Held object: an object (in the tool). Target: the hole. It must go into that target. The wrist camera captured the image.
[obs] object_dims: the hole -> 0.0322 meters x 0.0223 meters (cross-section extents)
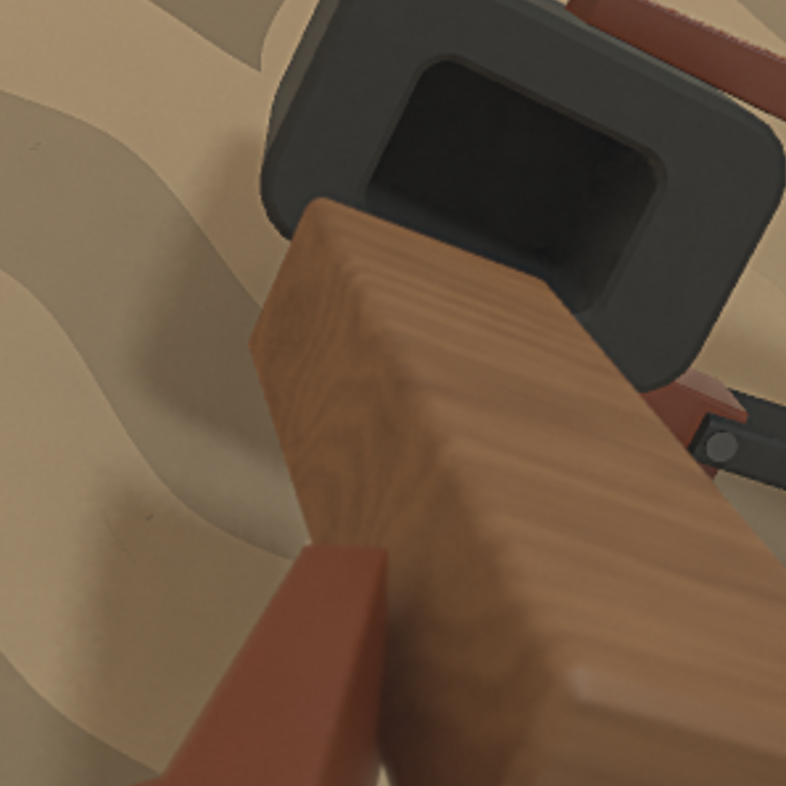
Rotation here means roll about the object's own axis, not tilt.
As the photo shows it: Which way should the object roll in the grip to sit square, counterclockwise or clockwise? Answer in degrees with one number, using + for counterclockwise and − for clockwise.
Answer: 24
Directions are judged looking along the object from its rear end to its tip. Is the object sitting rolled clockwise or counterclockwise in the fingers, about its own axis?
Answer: Clockwise
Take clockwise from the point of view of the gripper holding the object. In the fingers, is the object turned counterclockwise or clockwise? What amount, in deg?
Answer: Clockwise, 24°
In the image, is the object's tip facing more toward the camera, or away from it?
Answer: Away
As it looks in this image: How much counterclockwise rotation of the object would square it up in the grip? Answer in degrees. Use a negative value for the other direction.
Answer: 24
